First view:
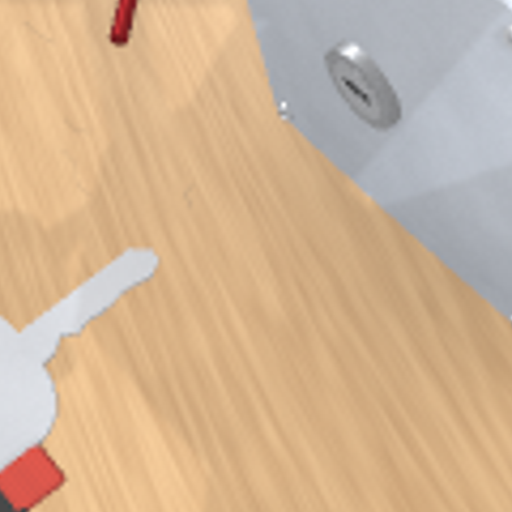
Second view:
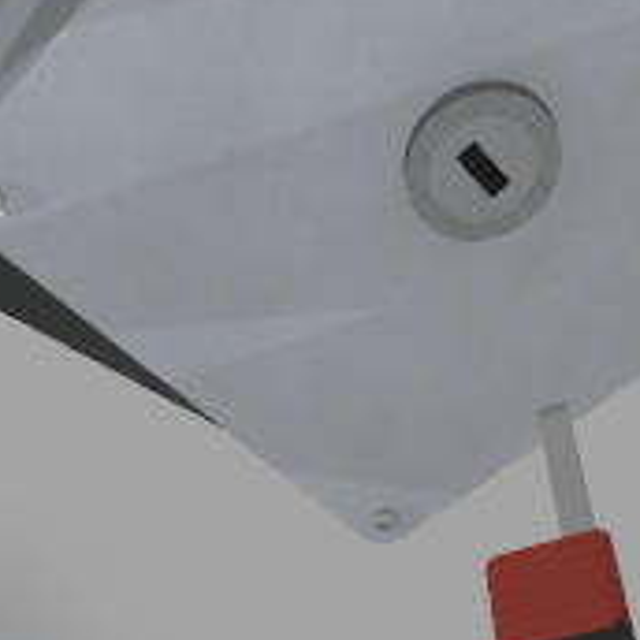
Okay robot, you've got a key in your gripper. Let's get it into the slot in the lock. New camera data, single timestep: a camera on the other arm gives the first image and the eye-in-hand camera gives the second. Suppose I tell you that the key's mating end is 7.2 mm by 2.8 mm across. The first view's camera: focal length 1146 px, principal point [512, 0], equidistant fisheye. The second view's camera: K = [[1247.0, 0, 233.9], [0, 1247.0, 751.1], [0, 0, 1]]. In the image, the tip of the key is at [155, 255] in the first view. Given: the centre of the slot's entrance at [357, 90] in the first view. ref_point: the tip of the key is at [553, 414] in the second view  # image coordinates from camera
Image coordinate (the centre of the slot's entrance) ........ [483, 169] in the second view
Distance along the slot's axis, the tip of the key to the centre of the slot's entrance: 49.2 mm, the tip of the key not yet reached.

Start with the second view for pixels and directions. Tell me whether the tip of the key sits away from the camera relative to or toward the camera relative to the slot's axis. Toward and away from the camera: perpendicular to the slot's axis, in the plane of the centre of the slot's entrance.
toward

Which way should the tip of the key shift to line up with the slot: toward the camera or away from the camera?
away
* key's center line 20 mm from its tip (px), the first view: [68, 322]
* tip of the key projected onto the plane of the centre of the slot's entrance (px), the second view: [498, 153]
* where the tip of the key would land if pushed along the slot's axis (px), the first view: [359, 99]
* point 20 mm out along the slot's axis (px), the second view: [501, 262]

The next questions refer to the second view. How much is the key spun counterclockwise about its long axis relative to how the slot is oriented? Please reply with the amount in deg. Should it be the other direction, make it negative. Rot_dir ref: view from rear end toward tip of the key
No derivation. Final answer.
-23
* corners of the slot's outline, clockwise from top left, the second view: [454, 157], [474, 140], [511, 181], [491, 198]
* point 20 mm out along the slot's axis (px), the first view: [275, 152]
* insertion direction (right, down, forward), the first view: [0.70, -0.54, 0.47]

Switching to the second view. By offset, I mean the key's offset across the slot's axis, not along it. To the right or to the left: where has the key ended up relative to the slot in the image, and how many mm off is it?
To the right, 2 mm

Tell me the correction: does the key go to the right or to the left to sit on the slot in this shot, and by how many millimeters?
To the left, 2 millimeters

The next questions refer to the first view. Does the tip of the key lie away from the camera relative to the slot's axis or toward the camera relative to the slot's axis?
away

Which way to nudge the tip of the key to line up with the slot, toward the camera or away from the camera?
toward
